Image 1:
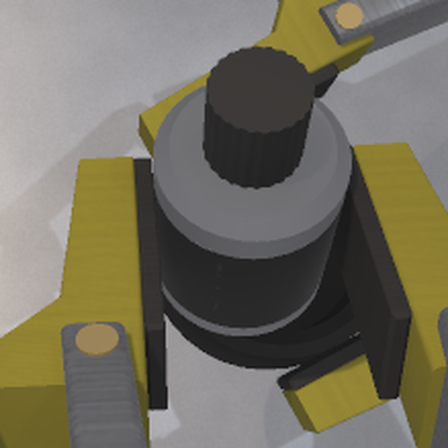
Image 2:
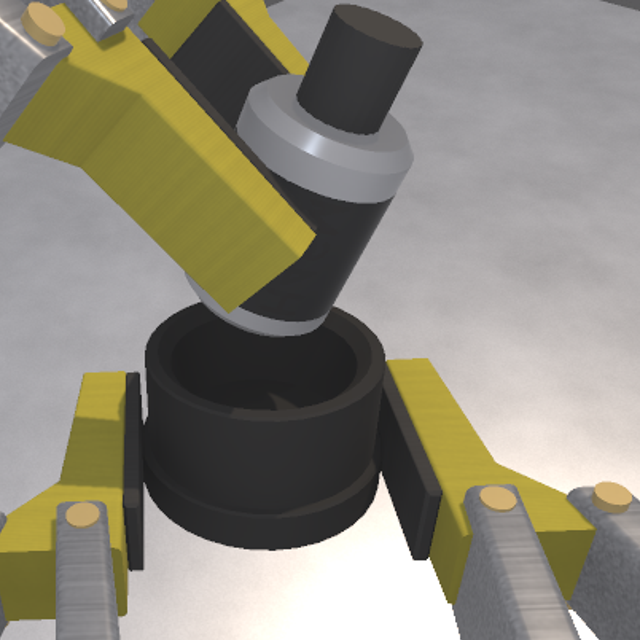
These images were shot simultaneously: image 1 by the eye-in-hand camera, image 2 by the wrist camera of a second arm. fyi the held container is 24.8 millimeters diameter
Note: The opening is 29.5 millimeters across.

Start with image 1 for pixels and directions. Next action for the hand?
Swing the held container's rear end 21 degrees down in the image, pivoting on its leading end. Shift the held container 7.2 mm right and 5.0 mm up in the image. Then guide it straight in.
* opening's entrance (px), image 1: (280, 237)
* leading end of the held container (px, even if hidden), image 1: (237, 265)
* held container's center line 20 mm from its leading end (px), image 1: (246, 198)
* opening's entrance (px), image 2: (263, 347)
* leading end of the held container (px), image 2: (251, 293)
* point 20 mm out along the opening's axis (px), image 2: (267, 230)
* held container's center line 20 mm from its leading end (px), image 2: (300, 189)
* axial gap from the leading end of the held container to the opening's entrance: 5.1 mm
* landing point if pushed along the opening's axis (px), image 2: (250, 320)
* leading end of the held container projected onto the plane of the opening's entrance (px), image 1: (234, 269)

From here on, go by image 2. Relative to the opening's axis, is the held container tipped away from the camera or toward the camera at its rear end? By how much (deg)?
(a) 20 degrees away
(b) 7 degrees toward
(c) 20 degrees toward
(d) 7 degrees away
b

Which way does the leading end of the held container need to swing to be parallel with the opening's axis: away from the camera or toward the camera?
toward
